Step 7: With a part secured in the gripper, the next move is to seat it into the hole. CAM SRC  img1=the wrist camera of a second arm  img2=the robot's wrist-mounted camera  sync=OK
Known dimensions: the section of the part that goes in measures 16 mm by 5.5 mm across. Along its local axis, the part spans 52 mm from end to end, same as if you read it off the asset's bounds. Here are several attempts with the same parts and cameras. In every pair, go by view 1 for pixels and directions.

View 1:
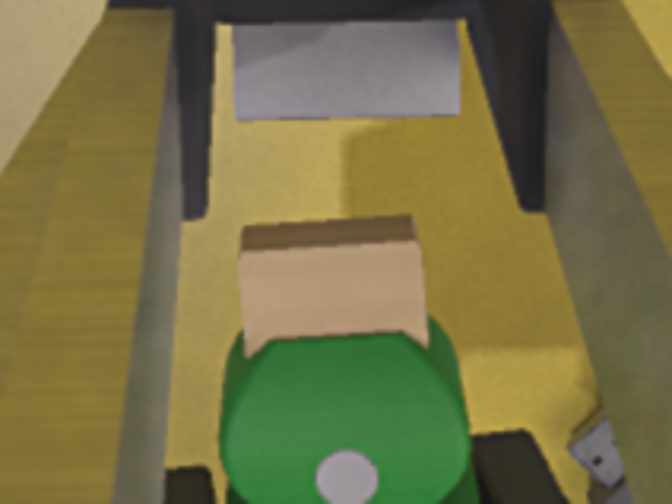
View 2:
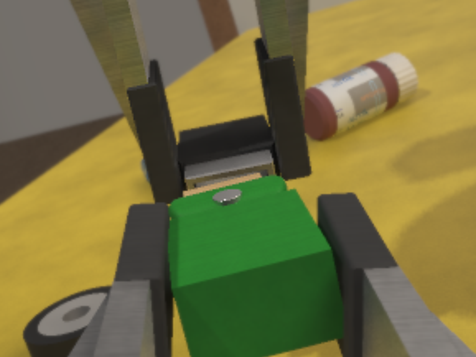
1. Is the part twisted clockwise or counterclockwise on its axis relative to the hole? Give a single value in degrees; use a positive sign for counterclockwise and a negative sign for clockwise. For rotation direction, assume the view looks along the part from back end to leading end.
2
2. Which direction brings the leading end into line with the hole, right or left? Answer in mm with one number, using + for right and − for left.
2
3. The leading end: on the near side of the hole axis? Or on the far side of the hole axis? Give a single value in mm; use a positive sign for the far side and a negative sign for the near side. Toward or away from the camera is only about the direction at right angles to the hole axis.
-3
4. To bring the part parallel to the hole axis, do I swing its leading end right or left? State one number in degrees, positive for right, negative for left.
4
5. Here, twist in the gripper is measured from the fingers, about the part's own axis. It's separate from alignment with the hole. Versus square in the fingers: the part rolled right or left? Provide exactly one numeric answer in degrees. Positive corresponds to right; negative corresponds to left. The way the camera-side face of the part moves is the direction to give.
-10
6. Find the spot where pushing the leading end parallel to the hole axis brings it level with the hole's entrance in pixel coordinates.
(325, 115)

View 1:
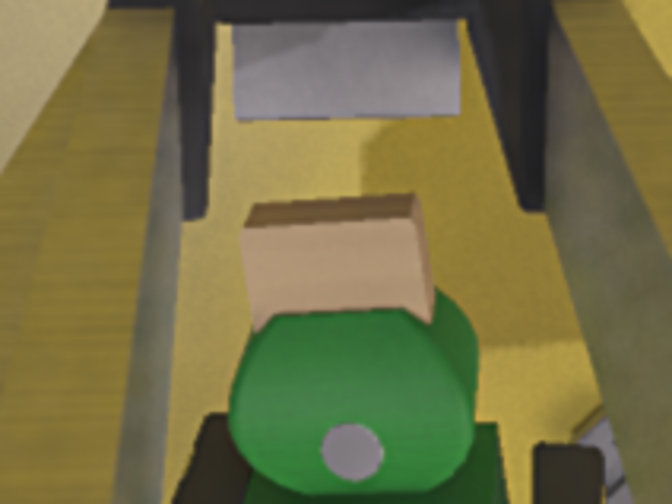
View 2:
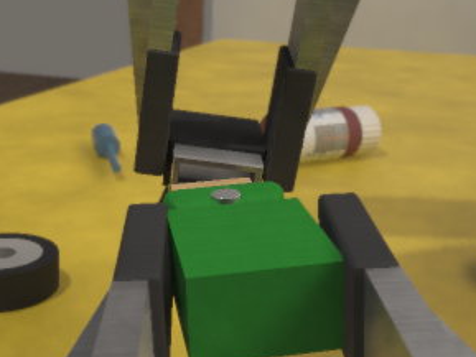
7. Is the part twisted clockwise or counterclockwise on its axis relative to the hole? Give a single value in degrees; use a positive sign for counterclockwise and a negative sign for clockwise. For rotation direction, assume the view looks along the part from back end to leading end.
11
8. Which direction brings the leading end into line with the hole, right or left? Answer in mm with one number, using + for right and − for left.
2
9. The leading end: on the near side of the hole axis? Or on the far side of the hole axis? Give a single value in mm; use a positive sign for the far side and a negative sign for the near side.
-1
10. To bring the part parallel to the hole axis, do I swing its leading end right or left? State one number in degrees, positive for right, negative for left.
8
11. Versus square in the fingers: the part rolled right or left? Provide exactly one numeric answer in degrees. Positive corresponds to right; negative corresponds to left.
0
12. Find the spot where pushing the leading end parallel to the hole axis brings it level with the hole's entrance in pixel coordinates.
(327, 104)

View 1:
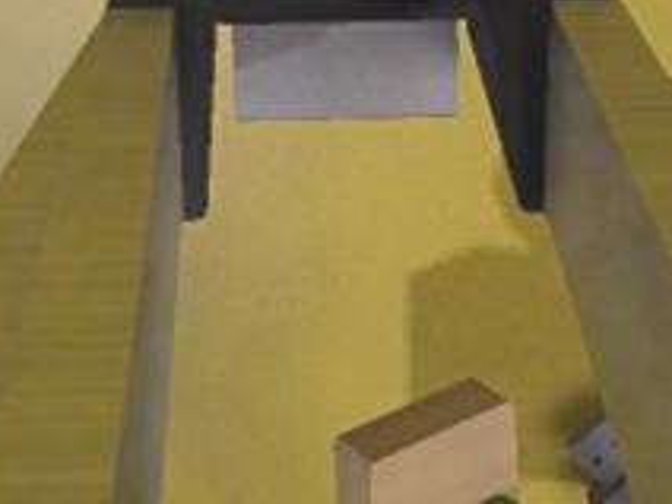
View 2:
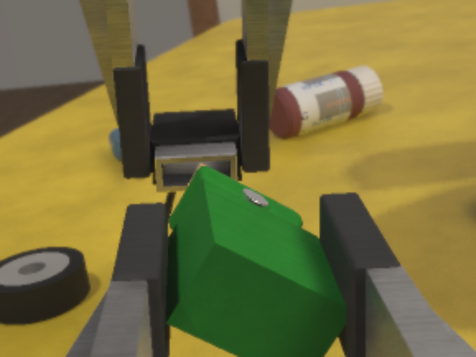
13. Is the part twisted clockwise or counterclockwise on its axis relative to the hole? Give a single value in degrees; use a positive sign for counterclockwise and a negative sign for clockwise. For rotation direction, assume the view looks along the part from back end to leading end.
-32
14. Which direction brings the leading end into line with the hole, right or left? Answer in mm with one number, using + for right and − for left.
-7
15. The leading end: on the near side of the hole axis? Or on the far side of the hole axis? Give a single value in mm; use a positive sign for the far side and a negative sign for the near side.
-5
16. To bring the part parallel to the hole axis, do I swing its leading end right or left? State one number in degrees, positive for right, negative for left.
3
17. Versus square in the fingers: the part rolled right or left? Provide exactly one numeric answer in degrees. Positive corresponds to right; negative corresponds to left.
32
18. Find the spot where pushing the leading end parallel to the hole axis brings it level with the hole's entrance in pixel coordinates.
(421, 123)

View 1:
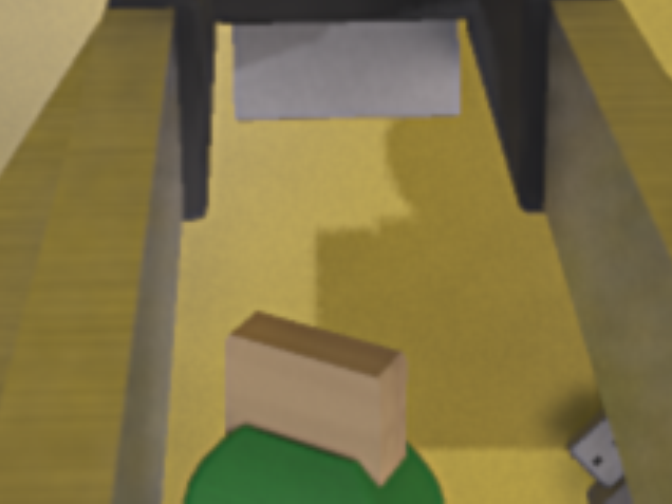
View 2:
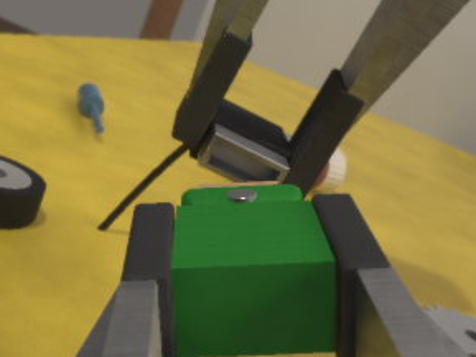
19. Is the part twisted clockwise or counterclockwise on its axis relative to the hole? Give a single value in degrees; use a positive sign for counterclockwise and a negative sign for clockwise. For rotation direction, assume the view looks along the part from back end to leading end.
30
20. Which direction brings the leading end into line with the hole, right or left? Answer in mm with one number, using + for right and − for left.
3
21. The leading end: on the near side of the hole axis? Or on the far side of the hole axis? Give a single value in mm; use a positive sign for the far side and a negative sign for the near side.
0
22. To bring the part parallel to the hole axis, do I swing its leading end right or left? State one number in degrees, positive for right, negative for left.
-1
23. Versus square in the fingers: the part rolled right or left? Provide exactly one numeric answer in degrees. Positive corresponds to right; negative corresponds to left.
0
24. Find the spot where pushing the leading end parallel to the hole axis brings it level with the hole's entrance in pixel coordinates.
(309, 102)
